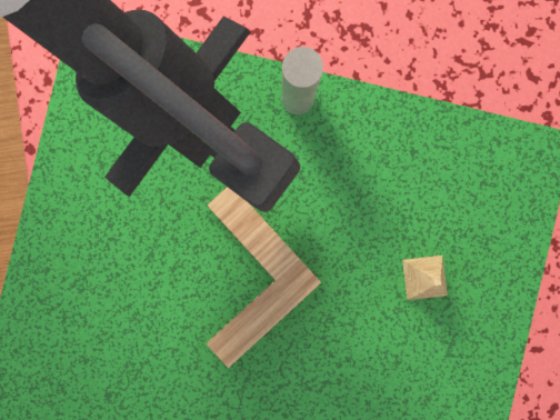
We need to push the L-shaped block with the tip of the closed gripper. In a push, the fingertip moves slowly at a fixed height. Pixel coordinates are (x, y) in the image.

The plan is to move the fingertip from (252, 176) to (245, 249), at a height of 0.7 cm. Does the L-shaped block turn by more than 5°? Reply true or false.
true
